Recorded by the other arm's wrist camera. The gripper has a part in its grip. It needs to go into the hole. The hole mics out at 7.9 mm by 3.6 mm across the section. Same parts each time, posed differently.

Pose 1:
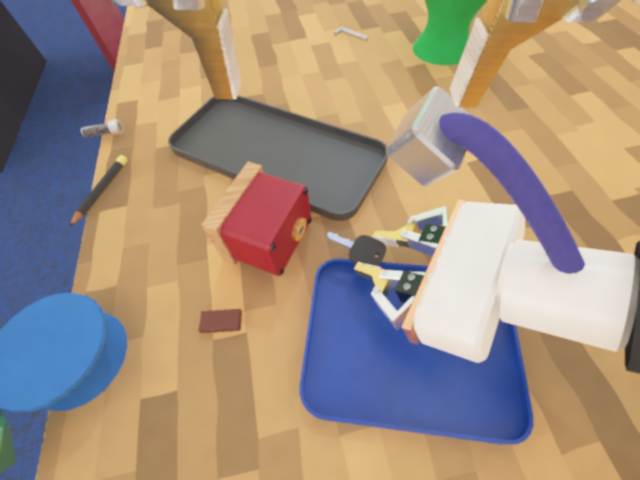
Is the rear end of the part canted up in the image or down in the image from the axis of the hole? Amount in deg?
5° down

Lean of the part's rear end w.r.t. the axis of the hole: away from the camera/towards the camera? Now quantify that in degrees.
2° towards

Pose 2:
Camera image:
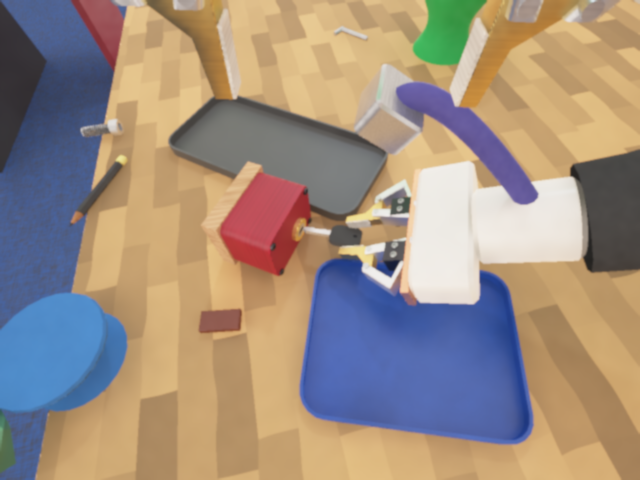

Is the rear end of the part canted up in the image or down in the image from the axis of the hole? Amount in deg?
9° up

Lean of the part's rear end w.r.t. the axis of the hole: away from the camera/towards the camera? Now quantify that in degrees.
6° away
